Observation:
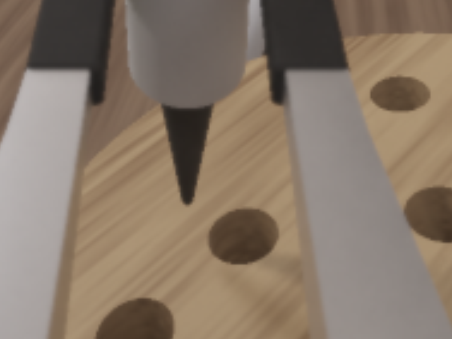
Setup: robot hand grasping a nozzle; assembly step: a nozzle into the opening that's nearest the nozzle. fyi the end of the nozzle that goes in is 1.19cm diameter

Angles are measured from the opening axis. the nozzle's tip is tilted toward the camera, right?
no
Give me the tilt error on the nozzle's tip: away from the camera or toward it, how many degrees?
Away from the camera, 19°
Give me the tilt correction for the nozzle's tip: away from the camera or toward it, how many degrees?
Toward the camera, 19°
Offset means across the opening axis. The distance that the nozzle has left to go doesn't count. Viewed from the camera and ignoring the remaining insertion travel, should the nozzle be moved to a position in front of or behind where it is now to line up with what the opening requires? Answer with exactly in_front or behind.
behind
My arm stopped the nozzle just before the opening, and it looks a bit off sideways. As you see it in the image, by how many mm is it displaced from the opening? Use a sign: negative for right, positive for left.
+9 mm
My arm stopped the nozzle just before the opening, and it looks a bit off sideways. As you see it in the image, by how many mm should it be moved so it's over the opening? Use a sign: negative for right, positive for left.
-9 mm
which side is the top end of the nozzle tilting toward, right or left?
right
